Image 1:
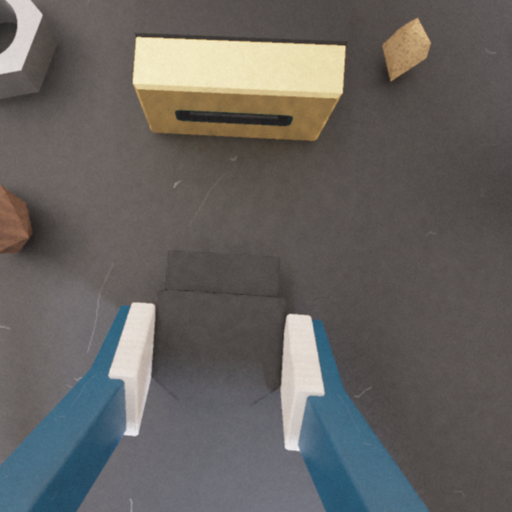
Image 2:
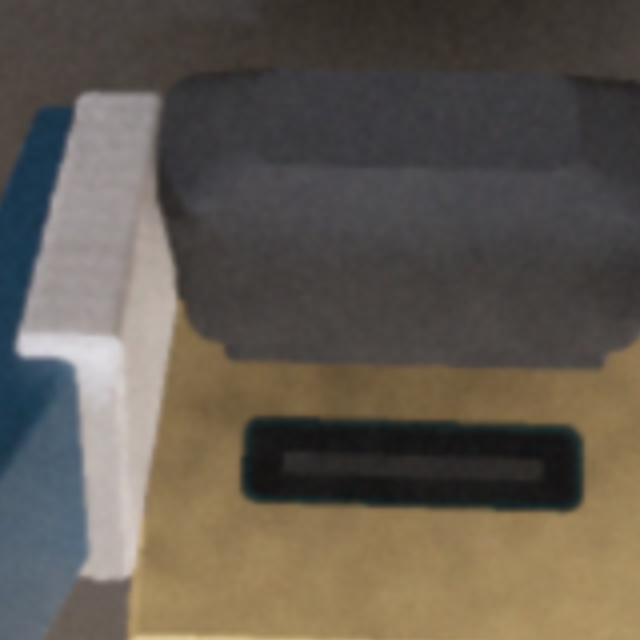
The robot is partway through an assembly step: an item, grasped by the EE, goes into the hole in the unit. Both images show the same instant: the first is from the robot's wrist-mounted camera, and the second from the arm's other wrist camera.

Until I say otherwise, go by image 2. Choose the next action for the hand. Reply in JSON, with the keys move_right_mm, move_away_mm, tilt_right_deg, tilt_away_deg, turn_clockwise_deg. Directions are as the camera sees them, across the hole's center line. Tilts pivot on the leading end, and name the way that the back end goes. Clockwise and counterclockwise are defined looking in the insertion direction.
{"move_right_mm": 0.0, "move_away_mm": 0.0, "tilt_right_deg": 0, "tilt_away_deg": 0, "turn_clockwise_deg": 0}
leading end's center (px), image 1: (223, 254)
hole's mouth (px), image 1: (233, 118)
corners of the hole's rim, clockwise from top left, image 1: (177, 110), (290, 116), (287, 125), (179, 119)
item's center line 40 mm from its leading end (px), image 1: (215, 390)
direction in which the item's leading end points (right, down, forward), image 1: [0.07, -1.00, 0.04]
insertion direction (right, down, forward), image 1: [0.07, -1.00, 0.04]
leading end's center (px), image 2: (415, 327)
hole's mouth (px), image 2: (412, 463)
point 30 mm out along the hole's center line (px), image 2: (413, 367)
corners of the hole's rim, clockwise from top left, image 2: (251, 423), (575, 433), (575, 504), (247, 494)
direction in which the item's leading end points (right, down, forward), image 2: [0.05, 0.41, 0.91]
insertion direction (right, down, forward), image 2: [0.04, 0.41, 0.91]
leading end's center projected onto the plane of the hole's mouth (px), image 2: (412, 463)
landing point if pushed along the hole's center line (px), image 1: (233, 118)
